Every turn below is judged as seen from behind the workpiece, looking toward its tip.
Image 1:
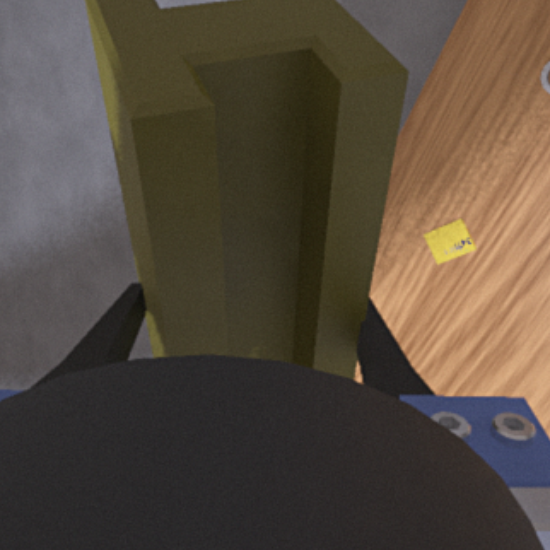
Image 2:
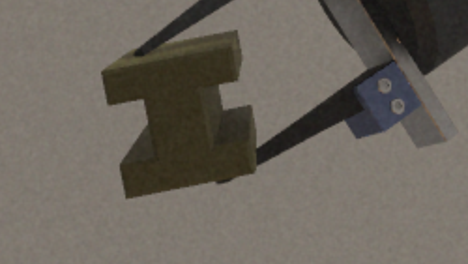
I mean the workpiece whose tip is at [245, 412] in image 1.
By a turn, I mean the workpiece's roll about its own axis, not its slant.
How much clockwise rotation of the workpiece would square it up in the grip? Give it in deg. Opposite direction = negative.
21
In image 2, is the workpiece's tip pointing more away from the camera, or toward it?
Toward
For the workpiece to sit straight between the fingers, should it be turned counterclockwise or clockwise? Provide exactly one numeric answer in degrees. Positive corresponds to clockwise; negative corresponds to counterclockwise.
21
